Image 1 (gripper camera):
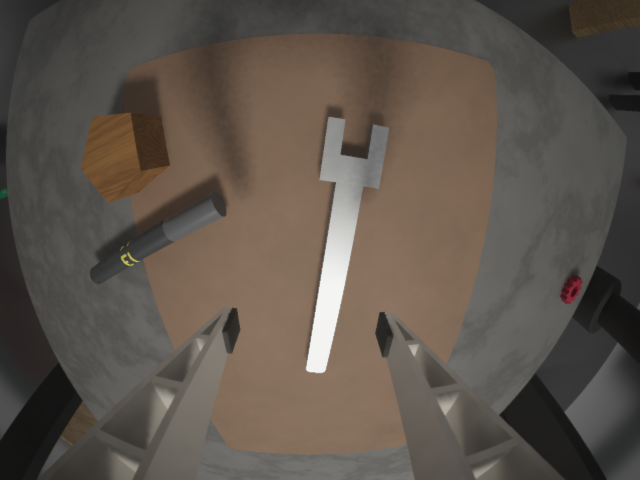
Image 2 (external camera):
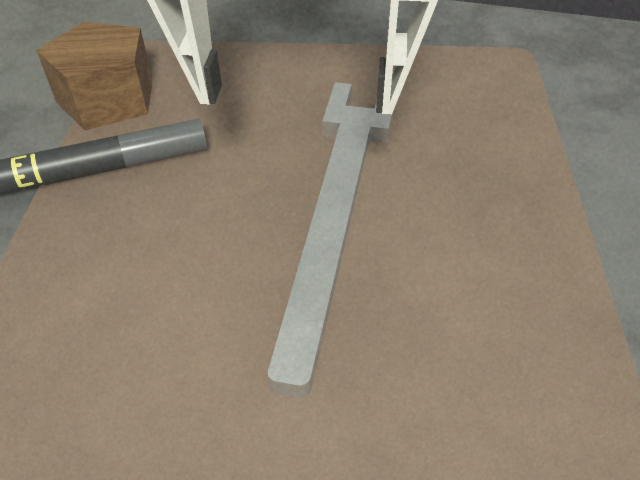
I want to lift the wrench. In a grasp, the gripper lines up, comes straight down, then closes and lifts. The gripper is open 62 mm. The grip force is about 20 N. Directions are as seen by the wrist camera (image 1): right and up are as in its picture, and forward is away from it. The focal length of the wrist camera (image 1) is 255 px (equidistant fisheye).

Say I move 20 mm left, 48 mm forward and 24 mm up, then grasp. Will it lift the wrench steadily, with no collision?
No.

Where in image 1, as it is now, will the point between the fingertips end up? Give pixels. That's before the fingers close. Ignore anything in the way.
(278, 259)

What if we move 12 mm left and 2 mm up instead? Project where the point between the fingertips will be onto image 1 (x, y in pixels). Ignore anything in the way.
(281, 317)

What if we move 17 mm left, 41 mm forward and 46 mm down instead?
(284, 368)

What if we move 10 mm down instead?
(308, 343)

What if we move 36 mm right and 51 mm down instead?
(380, 410)

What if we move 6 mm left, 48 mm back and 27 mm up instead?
(274, 277)

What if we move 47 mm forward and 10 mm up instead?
(311, 282)
